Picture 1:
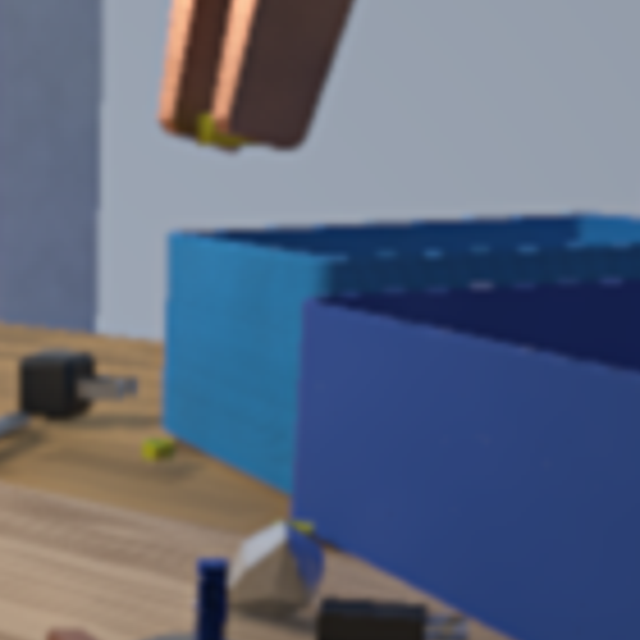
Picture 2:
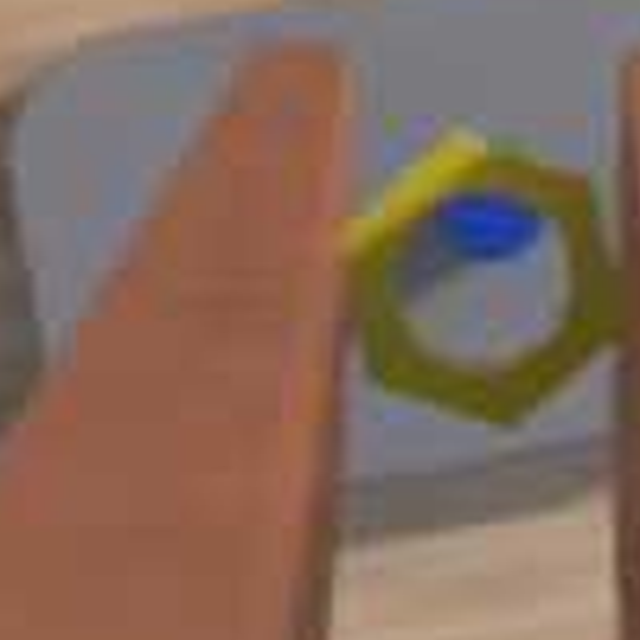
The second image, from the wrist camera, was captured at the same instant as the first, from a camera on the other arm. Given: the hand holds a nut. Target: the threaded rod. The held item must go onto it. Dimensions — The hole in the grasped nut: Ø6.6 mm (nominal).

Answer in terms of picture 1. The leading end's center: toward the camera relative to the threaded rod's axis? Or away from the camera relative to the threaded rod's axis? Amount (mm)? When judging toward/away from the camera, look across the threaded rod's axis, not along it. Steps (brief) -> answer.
Leading end at (232, 146), threaded rod at (213, 561)
Gap along the axis ≈ 70.4 mm
Pushed straight on, it lands at (213, 561)
Its miss has a component of 0.8 px toward the camera
Scale that way ≈ 1.43 px/mm
Offset = 0.8 / 1.43 = 0.6 mm
Answer: Toward, 0.6 mm
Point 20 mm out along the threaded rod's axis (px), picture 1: (218, 449)
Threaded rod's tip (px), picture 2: (491, 207)
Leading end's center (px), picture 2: (481, 274)
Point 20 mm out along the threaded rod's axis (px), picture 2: (491, 224)
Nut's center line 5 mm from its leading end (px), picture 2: (481, 281)
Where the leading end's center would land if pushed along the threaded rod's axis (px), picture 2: (483, 200)
